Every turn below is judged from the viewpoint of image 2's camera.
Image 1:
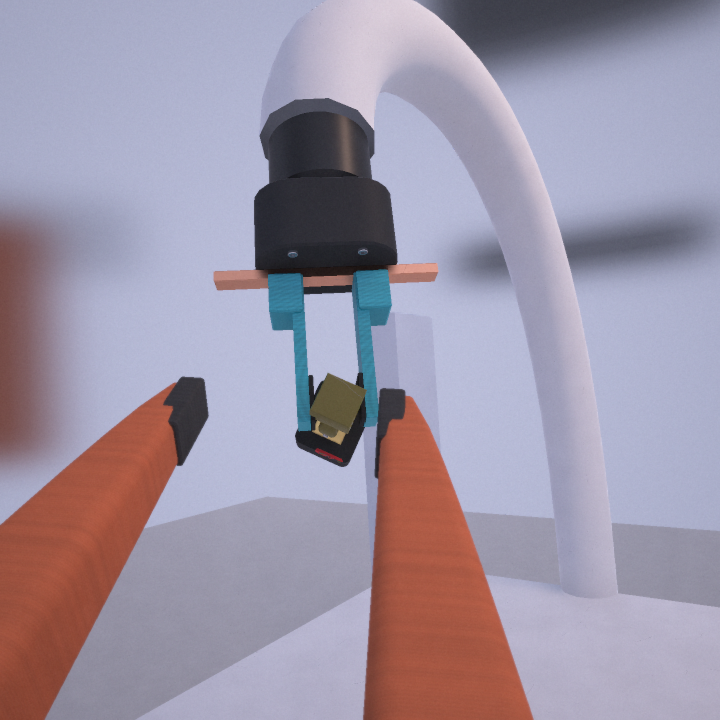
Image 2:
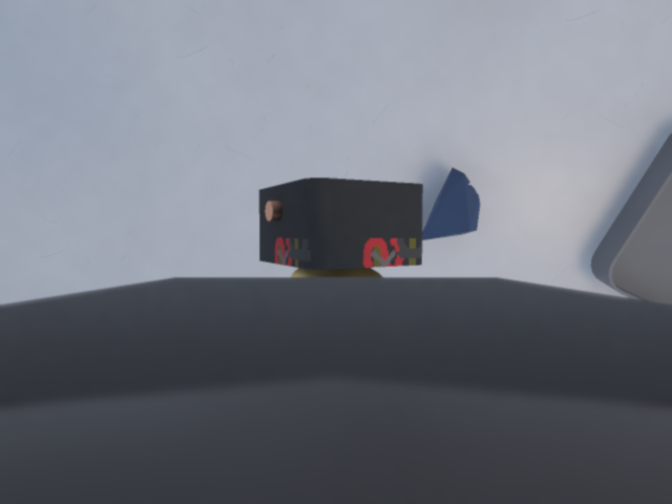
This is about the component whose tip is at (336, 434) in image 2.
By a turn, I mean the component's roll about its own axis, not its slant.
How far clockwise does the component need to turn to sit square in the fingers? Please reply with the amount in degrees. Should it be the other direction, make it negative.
28
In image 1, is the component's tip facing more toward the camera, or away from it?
toward
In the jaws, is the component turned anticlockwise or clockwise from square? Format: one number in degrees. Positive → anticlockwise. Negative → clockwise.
28
